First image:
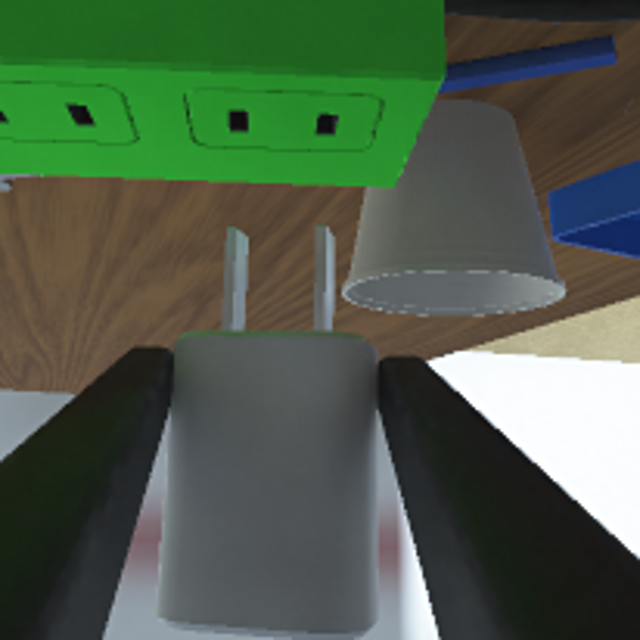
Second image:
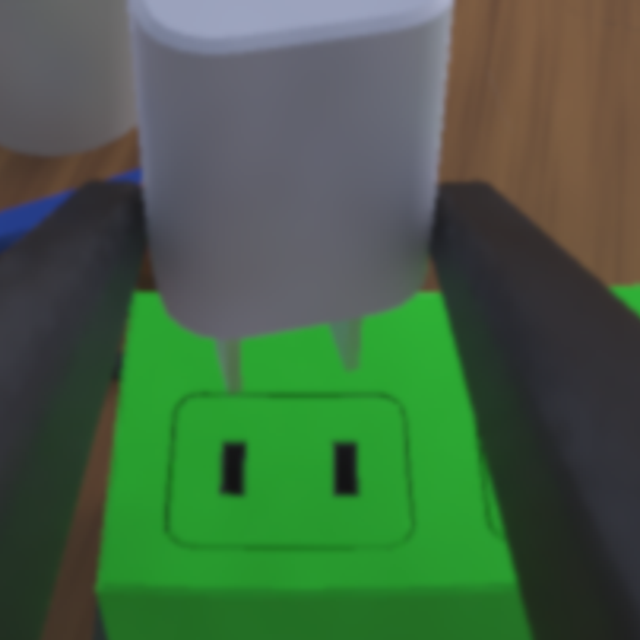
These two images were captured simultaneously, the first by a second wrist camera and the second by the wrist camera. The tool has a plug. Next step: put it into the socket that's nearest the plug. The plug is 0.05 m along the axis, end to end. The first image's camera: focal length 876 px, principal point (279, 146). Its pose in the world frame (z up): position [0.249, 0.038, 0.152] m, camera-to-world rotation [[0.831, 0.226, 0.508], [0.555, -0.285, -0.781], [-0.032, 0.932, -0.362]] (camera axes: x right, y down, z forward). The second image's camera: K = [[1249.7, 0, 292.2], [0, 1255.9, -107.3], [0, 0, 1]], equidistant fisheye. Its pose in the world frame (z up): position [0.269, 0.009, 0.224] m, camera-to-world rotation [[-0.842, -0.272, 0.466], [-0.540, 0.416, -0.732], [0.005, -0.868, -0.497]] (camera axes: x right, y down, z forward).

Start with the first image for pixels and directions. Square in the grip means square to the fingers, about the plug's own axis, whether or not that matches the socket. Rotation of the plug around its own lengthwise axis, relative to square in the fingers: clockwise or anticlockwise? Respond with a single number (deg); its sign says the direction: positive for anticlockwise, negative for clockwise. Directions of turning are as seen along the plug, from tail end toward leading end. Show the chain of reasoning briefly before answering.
Across its leading end, its midline runs from (232, 231) to (330, 228)
Square in the fingers, that would run from (231, 228) to (330, 231)
So it's rolled about 14° anticlockwise
=> 14
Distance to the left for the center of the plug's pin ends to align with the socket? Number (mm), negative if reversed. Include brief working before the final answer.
Leading end at (281, 230), socket at (282, 123)
Gap along the axis ≈ 14.8 mm
Pushed straight in, it lands at (284, 133)
Its miss has a component of 1.7 px to the right
Scale that way ≈ 6.85 px/mm
Offset = 1.7 / 6.85 = 0.2 mm
=> 0.2
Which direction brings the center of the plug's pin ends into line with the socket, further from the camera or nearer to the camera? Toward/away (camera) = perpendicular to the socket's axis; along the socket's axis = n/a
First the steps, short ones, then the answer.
The first image: leading end at (281, 230), socket at (282, 123)
The second image: leading end at (287, 362), socket at (289, 468)
Let g be the gap along the axis, d the offset away from the first image's camera, and s the offset to the right in the first image
s ≈ 0.2 mm
In the first image it looks 15.2 mm out along the axis: 0.92 g + 0.39 d = 15.2
In the second image it looks 11.6 mm out along the axis: 0.56 g + 0.83 d - 0.01 s = 11.6
Solving: g = 14.8 mm, d = 4.0 mm
=> Nearer
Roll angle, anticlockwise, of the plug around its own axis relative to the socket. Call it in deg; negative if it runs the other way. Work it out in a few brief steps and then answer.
Across its leading end, its midline runs from (232, 231) to (330, 228)
Matched to the socket, that would run from (231, 228) to (330, 231)
So it's rolled about 14° anticlockwise
=> 14
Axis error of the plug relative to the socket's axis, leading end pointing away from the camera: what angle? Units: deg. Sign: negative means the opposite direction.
-1
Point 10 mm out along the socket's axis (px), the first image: (280, 189)
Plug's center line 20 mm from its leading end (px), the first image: (276, 374)
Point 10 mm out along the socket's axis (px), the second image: (289, 417)
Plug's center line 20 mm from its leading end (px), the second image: (287, 229)
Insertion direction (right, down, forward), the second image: [-0.01, 0.87, 0.50]
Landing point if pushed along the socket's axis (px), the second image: (286, 440)
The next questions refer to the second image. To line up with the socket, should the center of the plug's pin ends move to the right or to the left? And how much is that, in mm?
0.3 mm right
